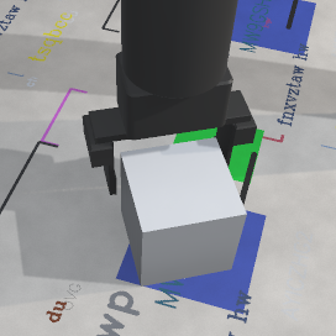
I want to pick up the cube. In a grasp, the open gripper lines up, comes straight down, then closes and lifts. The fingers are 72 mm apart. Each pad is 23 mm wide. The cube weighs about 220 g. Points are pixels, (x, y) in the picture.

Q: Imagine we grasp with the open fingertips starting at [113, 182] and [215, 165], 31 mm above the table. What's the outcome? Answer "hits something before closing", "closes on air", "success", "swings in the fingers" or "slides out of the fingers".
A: success
